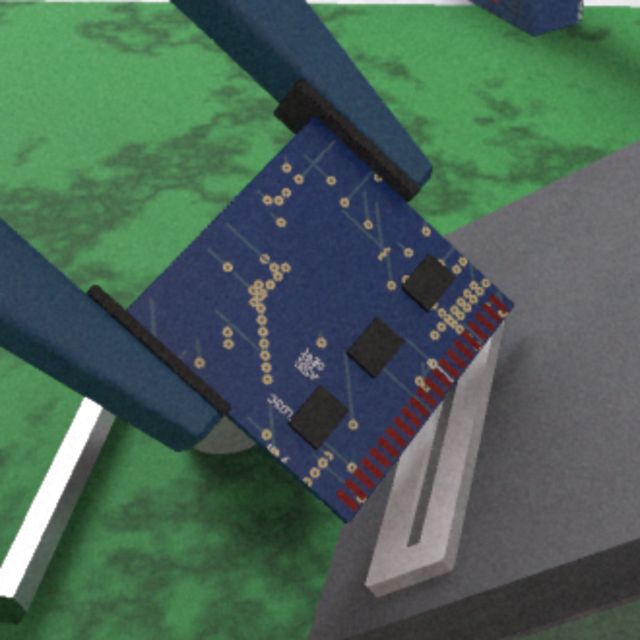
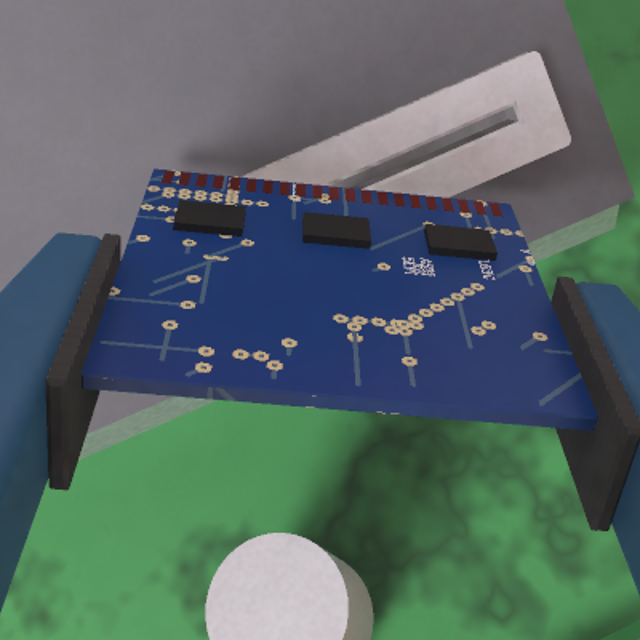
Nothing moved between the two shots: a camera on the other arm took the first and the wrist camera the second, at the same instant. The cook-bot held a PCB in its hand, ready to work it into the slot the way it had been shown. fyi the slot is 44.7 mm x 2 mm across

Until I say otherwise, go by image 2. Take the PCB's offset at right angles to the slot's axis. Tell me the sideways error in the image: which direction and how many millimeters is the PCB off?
Left, 3 mm
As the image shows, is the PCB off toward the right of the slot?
No
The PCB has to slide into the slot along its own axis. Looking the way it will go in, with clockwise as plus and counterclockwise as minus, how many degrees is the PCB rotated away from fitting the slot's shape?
+29.0°
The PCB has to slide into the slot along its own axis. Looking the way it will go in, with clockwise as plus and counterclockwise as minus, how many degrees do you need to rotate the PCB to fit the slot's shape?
-29.0°
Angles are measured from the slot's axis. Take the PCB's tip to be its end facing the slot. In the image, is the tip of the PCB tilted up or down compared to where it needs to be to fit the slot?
up
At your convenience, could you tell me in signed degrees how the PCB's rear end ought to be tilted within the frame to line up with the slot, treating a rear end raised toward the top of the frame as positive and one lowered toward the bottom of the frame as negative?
+18.7°
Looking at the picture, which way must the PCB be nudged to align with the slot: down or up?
Up
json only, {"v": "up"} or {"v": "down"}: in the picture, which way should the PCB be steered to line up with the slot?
{"v": "up"}
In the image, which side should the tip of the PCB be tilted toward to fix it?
Left
